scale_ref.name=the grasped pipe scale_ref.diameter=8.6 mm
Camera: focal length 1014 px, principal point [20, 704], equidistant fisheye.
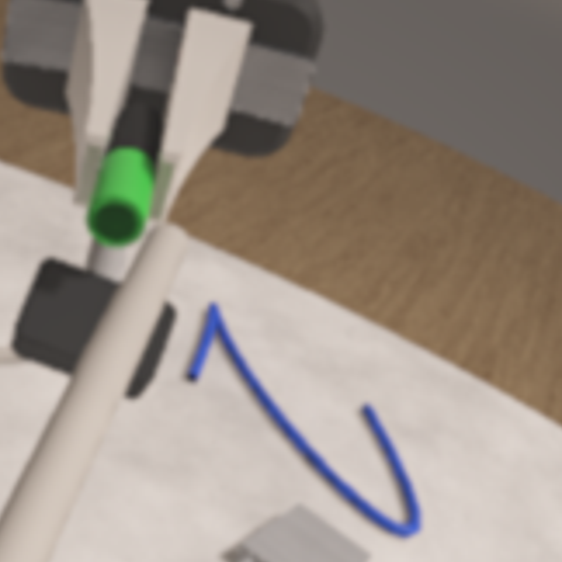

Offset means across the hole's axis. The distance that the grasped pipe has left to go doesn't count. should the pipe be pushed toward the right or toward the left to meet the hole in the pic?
toward the left
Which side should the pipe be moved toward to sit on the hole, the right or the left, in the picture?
left
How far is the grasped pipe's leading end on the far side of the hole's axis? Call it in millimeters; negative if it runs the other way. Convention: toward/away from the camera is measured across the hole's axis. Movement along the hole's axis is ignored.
1.4
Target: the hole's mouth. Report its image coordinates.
[115, 222]
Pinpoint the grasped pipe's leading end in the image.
[167, 242]
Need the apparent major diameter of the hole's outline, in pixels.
45 px
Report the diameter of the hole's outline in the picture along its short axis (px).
38 px
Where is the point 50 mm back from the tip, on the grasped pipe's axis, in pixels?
[103, 373]
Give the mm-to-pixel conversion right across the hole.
5.1
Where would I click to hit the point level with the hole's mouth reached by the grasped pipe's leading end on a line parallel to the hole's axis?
[167, 239]
